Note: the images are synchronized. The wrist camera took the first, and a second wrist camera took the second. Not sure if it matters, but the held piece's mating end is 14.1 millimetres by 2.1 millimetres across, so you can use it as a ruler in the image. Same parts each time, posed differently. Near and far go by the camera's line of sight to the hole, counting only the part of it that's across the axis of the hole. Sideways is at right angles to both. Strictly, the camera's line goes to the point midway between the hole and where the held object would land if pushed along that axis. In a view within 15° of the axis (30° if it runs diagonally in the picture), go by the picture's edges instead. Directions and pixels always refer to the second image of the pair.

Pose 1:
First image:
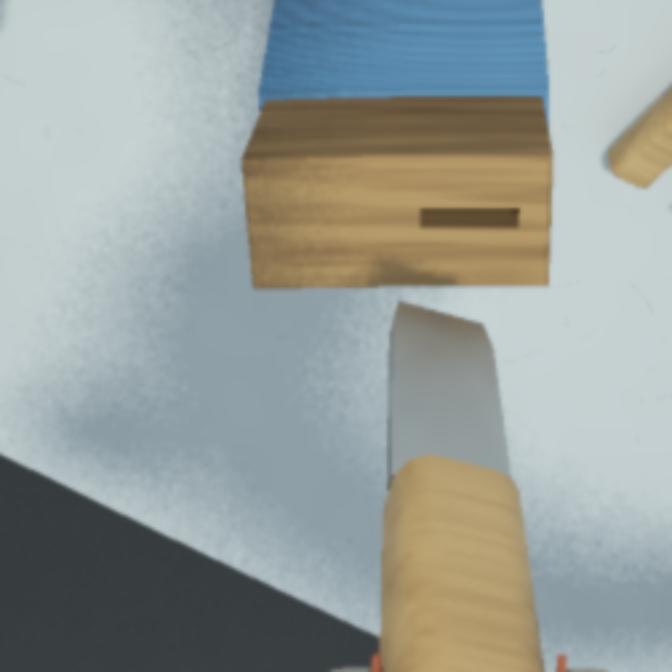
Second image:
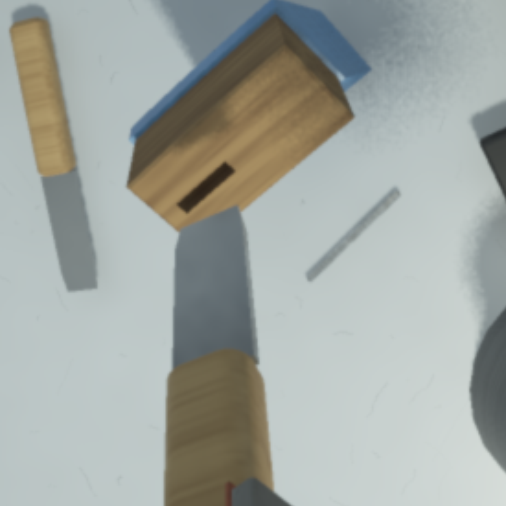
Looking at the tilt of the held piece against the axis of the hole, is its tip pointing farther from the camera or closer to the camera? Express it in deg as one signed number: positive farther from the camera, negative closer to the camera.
-4.1
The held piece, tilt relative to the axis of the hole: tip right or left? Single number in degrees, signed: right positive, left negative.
-1.0
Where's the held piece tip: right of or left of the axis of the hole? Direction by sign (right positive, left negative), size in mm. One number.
0.9
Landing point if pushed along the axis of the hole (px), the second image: (209, 166)

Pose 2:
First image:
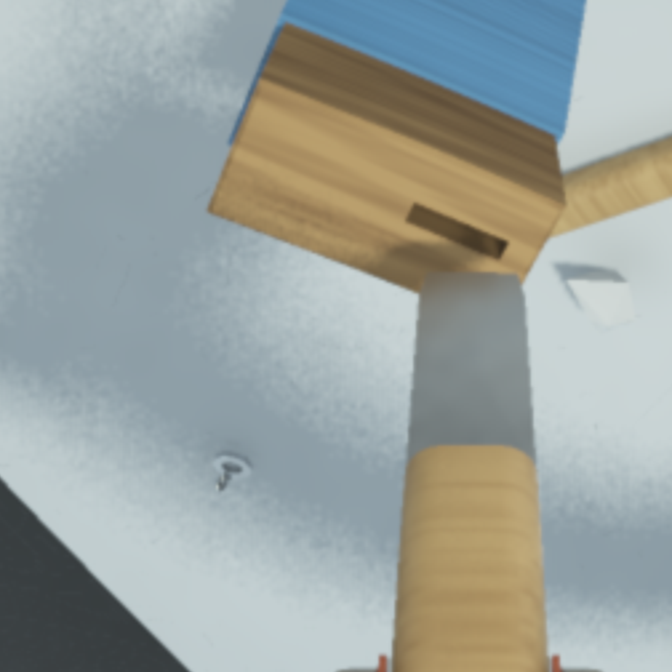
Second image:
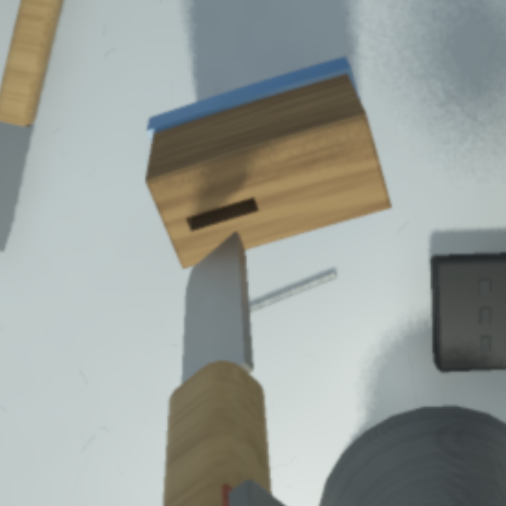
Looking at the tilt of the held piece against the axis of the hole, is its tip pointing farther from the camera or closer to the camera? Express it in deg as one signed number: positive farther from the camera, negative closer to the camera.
0.2
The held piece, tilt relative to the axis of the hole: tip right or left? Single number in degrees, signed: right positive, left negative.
-0.1
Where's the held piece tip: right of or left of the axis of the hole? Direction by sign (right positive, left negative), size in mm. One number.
-1.5
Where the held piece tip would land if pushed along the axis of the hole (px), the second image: (215, 220)

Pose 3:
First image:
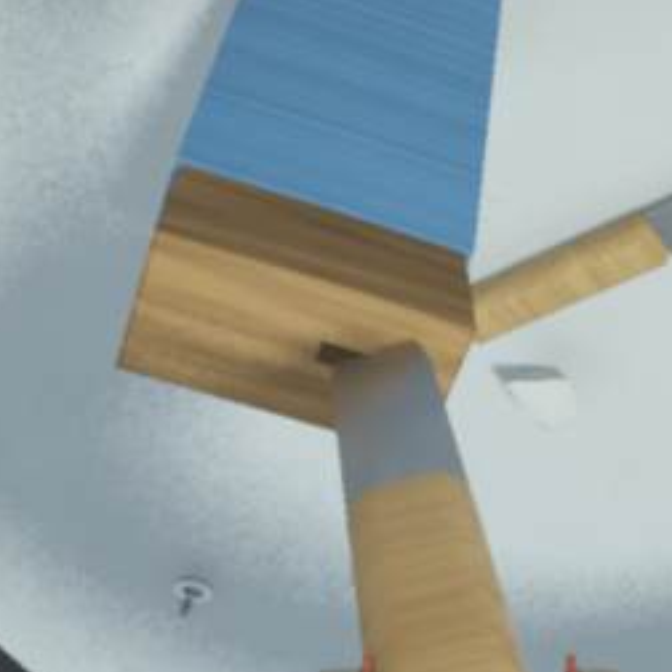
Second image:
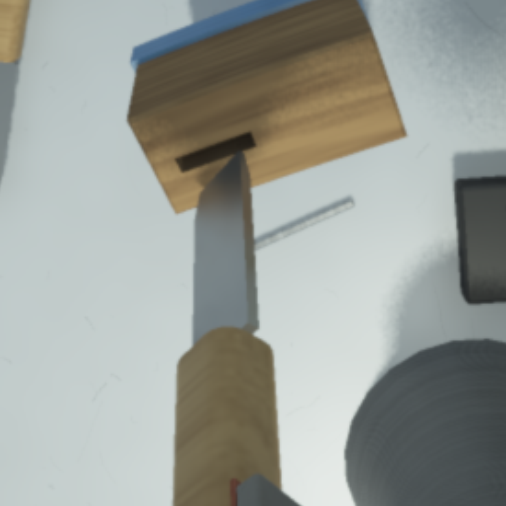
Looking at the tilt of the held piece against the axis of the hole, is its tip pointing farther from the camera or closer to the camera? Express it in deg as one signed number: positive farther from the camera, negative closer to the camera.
-6.9
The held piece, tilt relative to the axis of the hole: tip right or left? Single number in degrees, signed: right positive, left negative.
0.0
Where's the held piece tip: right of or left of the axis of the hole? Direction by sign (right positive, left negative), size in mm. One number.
1.0
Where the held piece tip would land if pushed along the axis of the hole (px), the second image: (221, 166)

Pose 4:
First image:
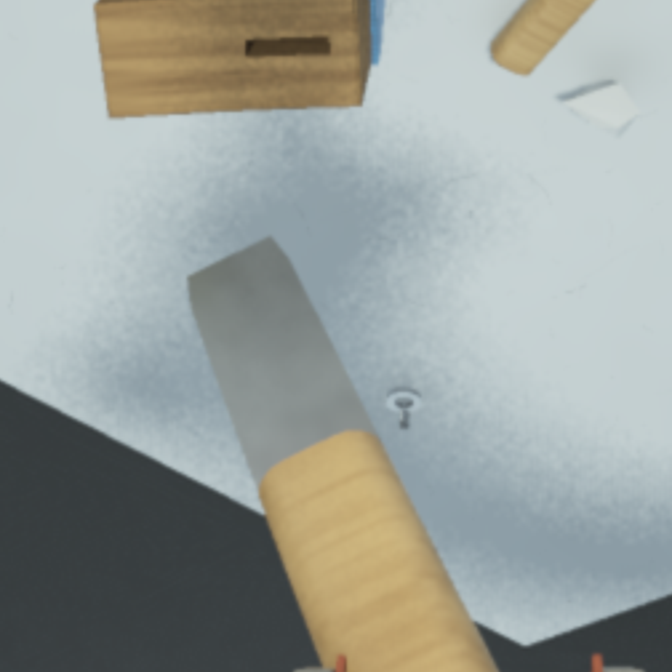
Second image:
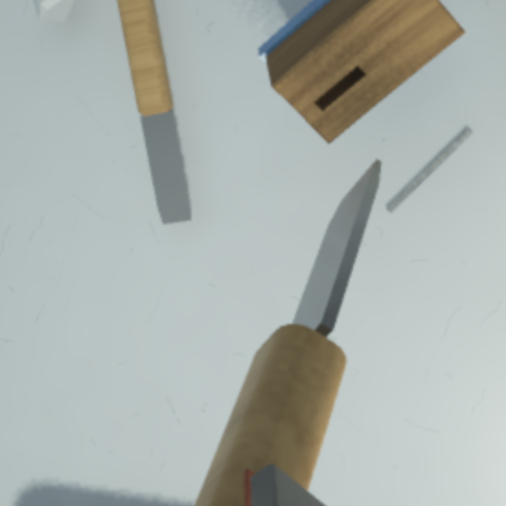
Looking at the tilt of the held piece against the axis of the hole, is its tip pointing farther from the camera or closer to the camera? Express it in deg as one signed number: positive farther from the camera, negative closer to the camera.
-3.0
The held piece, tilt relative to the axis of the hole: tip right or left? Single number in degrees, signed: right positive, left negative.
20.9
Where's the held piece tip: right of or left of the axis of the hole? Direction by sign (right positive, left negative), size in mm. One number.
-3.2
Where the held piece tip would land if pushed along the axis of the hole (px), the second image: (319, 71)

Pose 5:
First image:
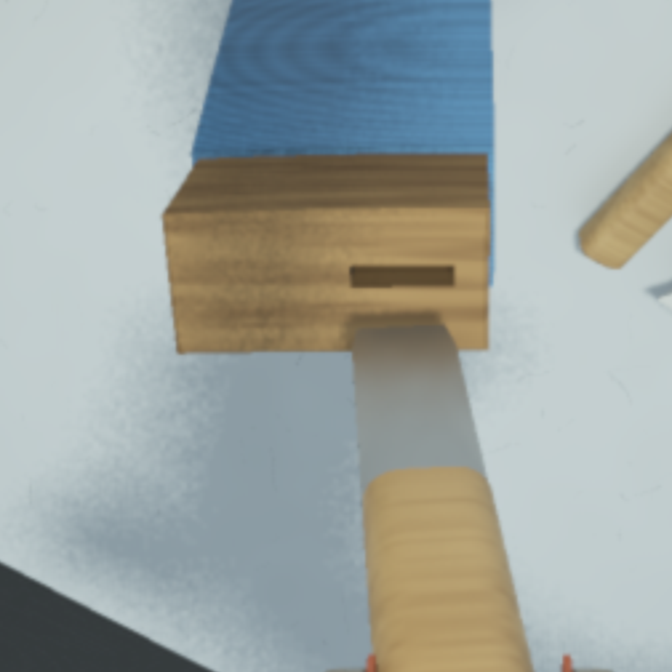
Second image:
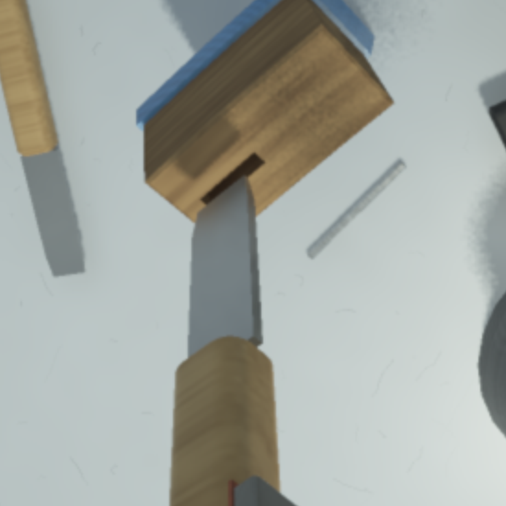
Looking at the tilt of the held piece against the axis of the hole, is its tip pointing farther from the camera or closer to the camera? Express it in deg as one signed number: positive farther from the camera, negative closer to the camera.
-3.5
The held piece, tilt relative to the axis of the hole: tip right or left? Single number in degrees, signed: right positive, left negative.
5.0
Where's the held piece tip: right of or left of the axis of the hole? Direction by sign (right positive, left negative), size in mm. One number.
-2.4
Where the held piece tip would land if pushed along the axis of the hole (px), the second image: (218, 170)
